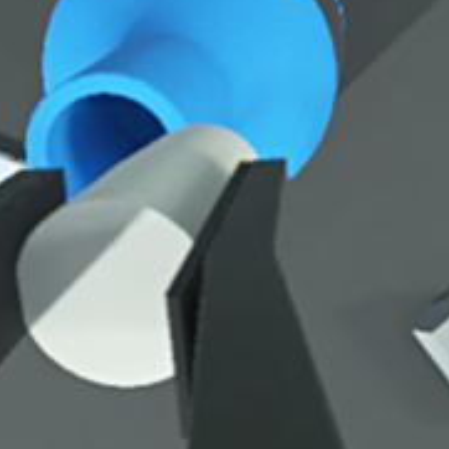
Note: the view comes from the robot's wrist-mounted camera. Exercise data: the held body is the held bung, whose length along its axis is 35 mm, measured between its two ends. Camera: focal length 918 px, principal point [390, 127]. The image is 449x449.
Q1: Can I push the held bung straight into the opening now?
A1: No. Tilt the held bung's rear end 3° right, pivoting on its tip. Shift the held bung 0.0178 m left and 0.0009 m down in the image. Then push it straight in.
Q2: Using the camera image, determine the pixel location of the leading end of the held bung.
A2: [205, 181]
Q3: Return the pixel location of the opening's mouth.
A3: [110, 154]
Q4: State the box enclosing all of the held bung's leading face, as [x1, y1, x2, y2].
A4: [146, 124, 265, 237]
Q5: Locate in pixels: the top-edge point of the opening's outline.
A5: [104, 92]
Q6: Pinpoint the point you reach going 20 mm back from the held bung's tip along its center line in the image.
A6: [161, 236]
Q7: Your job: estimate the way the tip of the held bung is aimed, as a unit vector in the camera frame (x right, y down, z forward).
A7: [0.06, -0.26, 0.96]
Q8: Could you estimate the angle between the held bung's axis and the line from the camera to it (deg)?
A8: 24
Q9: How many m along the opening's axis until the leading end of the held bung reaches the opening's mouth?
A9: 0.0157 m
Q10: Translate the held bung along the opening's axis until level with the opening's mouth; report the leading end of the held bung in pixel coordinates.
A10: [225, 149]
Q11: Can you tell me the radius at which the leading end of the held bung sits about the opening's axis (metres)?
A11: 0.0179
